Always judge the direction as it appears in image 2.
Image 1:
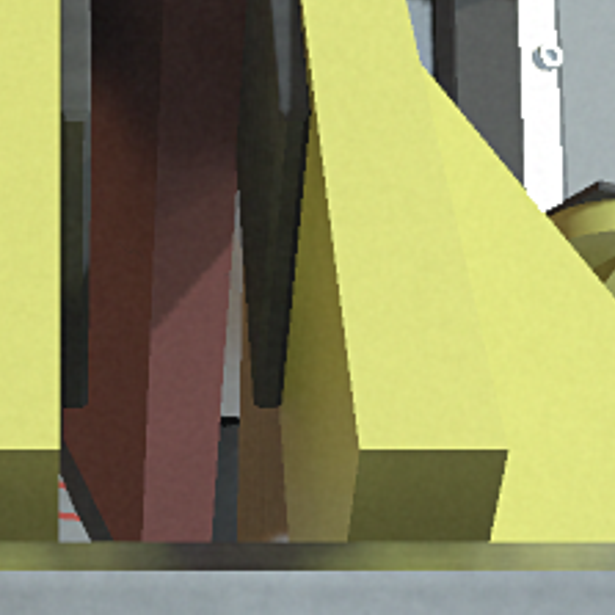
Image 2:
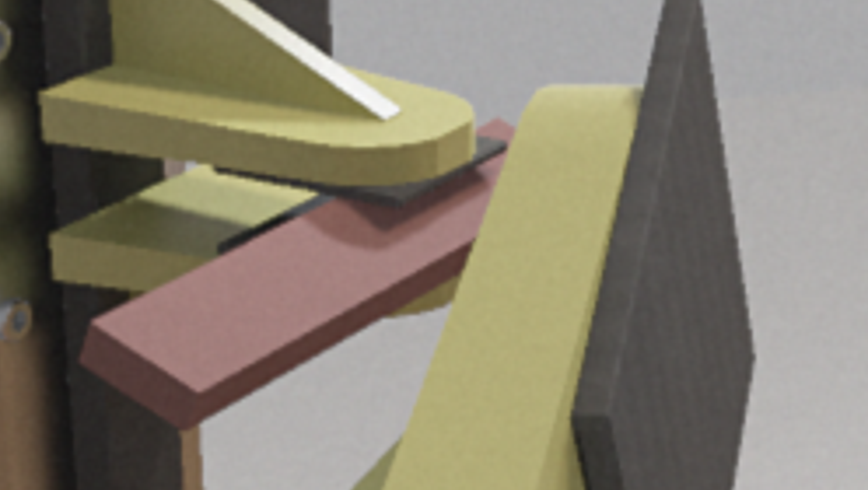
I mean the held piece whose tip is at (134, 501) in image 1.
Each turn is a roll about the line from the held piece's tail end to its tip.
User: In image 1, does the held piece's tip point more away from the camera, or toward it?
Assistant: Away
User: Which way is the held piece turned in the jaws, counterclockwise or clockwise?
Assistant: Clockwise
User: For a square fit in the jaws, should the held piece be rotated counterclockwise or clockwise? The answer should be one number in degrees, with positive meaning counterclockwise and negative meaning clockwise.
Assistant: +22
